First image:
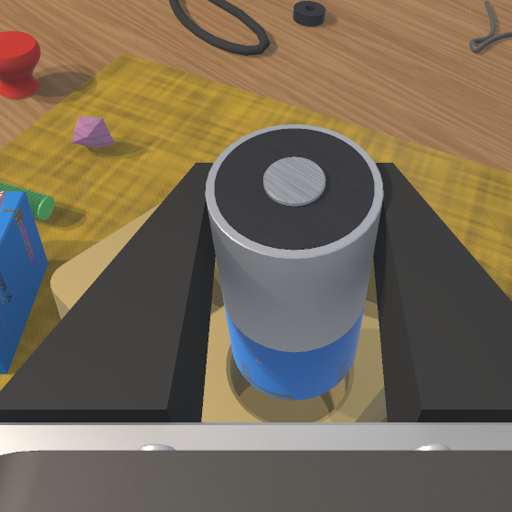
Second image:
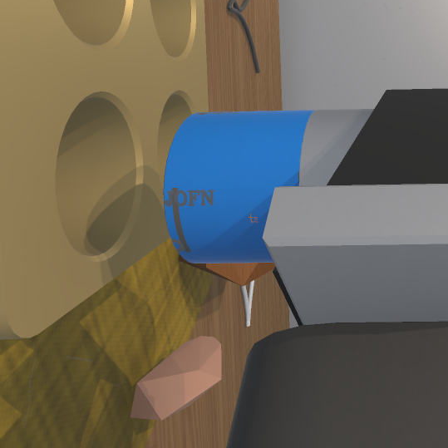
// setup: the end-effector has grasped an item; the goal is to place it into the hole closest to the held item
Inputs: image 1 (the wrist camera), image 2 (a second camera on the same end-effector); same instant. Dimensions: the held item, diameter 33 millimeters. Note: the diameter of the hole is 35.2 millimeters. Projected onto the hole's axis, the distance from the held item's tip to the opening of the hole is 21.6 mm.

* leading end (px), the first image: (294, 337)
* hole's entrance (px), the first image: (290, 363)
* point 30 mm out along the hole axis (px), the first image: (300, 304)
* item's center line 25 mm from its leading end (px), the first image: (294, 286)
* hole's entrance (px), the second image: (106, 175)
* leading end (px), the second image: (200, 186)
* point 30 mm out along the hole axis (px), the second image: (243, 172)
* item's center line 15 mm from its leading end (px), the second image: (268, 185)
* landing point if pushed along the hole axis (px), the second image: (97, 189)
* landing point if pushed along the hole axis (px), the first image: (287, 377)
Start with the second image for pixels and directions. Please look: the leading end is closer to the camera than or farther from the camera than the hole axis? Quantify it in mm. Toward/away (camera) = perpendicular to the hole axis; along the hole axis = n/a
3.4 mm closer
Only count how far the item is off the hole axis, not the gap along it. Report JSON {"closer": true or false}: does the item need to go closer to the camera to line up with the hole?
{"closer": false}
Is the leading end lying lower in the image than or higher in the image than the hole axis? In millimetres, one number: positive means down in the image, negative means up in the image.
3.0
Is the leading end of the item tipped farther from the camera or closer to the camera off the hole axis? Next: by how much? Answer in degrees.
6.6° farther
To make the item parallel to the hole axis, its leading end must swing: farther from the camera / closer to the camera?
closer
